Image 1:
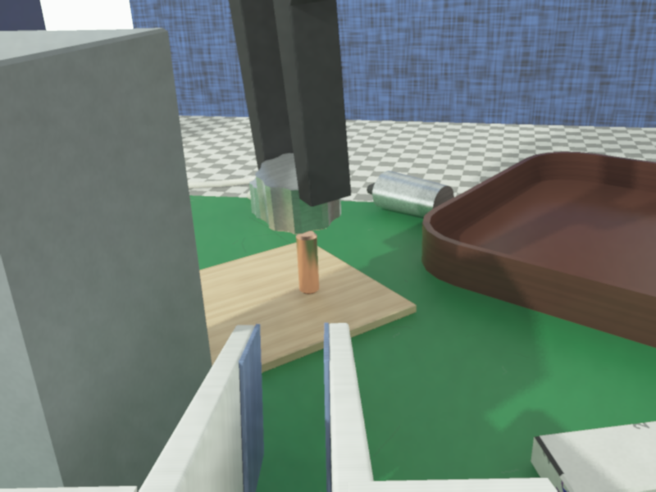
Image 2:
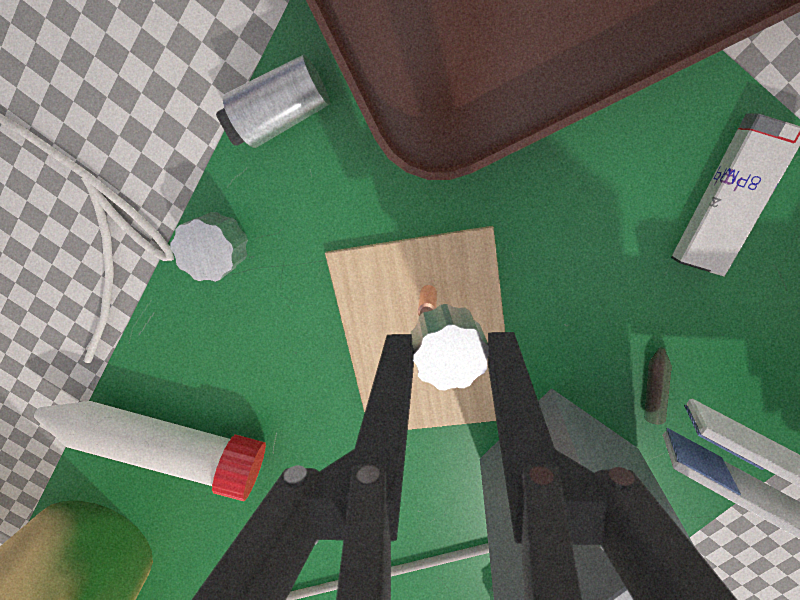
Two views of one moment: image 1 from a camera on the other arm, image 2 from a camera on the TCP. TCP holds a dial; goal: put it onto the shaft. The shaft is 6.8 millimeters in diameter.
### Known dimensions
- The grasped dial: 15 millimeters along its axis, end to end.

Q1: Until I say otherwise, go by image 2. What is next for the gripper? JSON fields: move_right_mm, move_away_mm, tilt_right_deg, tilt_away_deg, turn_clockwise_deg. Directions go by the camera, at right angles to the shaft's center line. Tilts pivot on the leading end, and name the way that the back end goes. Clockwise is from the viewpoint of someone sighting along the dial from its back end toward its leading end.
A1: {"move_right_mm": -6.8, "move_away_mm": -3.8, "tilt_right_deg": -8, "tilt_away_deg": -4, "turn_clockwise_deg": 0}
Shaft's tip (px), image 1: (306, 233)
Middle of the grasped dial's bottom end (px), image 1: (301, 213)
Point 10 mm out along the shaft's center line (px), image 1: (304, 204)
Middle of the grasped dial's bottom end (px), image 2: (445, 335)
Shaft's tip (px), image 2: (426, 312)
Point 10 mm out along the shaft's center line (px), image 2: (425, 324)
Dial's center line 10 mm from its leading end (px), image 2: (450, 351)
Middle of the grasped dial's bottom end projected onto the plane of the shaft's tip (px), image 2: (445, 323)
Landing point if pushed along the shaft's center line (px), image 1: (302, 243)
